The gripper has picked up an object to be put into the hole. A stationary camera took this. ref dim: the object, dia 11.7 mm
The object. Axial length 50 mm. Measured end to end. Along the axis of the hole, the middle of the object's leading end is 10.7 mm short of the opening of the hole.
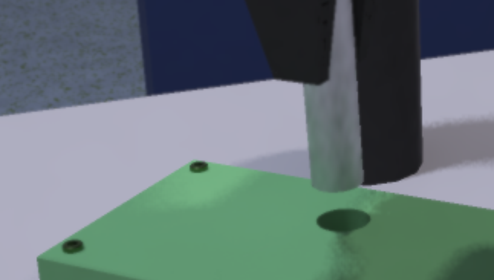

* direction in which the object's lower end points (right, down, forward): [0.03, 0.93, 0.36]
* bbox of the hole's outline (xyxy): [316, 208, 370, 231]

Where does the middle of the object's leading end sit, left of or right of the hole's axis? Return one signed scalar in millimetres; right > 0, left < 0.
-1
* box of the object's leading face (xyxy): [311, 170, 363, 192]

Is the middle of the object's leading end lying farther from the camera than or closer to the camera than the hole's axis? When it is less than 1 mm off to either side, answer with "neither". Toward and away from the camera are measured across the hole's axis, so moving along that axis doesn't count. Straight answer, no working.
closer
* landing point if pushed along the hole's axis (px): [339, 224]
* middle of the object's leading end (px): [337, 181]
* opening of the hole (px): [343, 219]
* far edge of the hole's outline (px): [342, 208]

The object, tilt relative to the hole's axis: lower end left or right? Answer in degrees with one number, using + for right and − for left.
1

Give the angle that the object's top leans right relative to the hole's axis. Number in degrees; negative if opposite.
-1
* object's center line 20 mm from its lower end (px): [331, 98]
